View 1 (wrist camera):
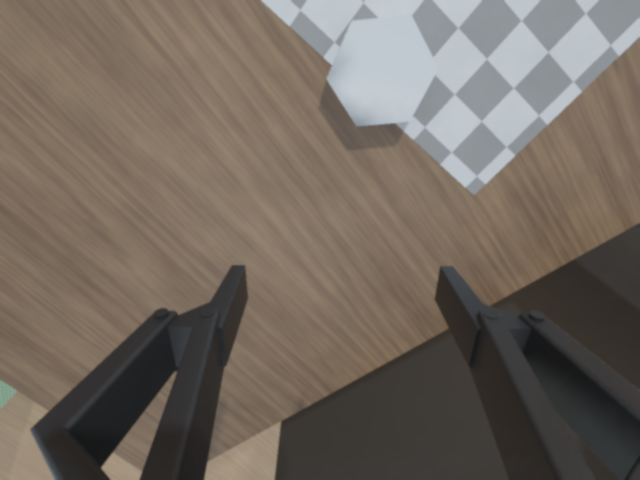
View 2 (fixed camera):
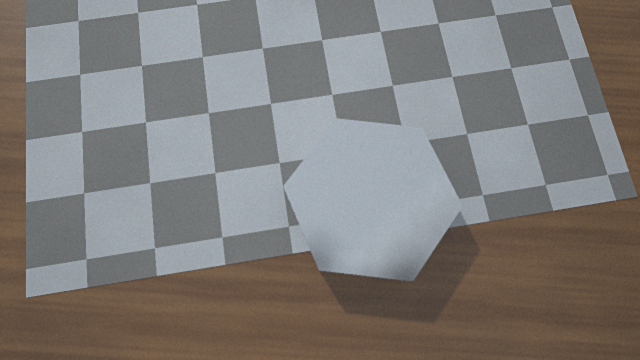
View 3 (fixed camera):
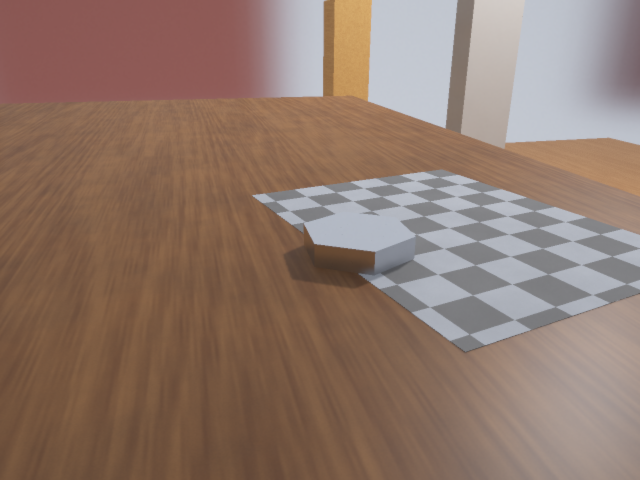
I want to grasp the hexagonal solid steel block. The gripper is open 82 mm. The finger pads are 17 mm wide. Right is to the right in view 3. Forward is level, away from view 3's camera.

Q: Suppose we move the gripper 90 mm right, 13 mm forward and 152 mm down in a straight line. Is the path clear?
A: Yes.
